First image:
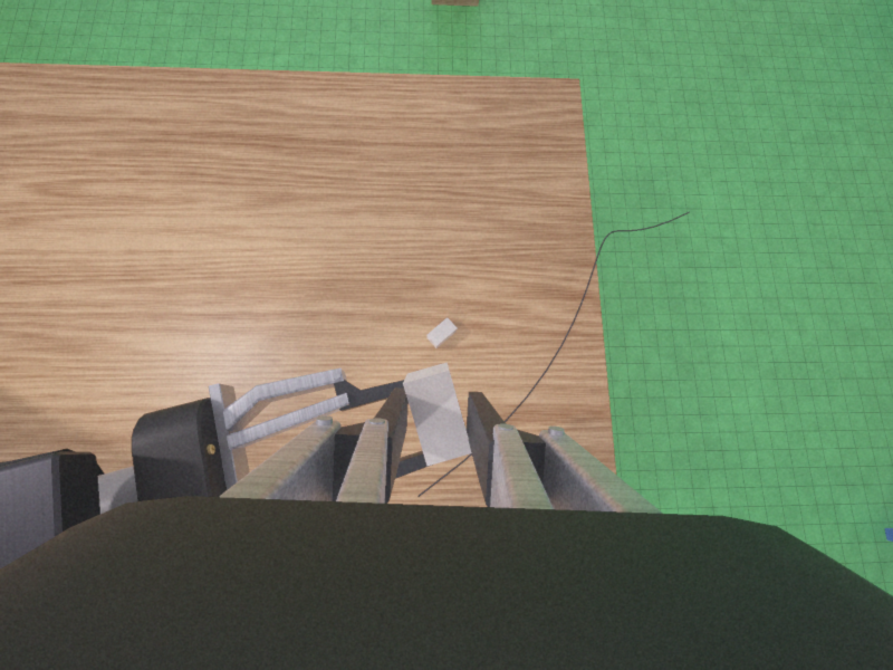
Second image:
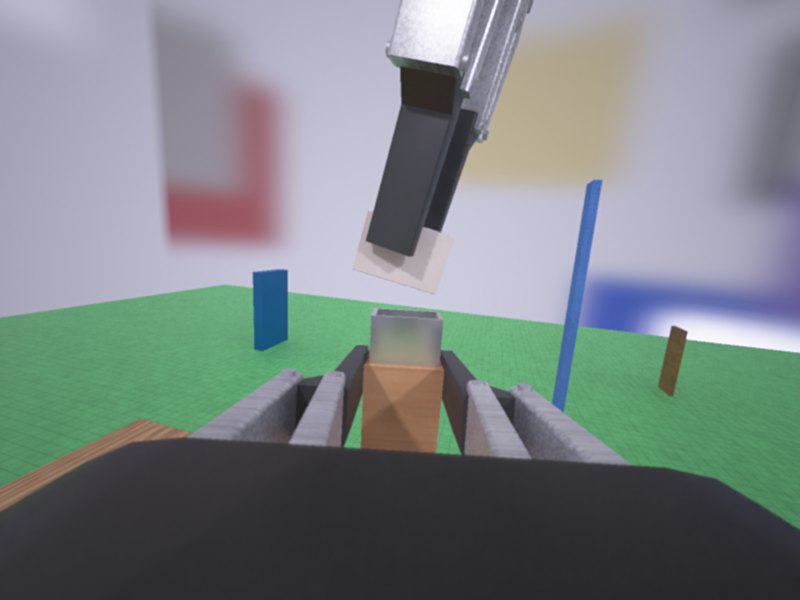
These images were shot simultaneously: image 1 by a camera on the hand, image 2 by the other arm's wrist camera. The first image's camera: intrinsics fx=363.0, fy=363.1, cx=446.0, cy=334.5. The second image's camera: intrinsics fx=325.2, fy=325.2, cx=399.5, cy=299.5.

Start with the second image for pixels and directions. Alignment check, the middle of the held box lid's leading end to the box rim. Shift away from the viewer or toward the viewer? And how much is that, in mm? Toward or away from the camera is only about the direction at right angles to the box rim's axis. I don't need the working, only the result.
0 mm

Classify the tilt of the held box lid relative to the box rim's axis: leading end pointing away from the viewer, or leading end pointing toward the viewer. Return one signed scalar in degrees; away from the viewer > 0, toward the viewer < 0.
4

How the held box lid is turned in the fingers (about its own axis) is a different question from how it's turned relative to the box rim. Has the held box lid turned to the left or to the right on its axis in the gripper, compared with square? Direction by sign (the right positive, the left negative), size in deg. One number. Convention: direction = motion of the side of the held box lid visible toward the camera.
19

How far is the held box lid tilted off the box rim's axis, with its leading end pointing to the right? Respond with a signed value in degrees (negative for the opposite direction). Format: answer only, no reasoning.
-14

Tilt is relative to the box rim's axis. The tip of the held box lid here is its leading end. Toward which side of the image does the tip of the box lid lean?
Left
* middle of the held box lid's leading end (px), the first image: [437, 403]
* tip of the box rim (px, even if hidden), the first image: [440, 416]
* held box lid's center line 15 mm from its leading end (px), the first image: [437, 412]
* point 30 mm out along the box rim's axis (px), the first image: [441, 418]
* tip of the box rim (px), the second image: [407, 313]
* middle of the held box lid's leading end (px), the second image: [394, 277]
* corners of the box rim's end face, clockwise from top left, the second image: [374, 307], [439, 312], [443, 319], [371, 315]
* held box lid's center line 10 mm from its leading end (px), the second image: [401, 257]
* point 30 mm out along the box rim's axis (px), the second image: [411, 249]
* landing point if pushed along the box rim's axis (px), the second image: [392, 312]
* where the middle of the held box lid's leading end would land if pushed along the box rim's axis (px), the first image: [437, 403]

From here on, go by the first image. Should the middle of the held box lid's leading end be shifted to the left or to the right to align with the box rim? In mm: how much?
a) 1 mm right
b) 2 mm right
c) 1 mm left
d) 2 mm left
b

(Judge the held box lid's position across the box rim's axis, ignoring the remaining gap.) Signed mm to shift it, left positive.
-2 mm
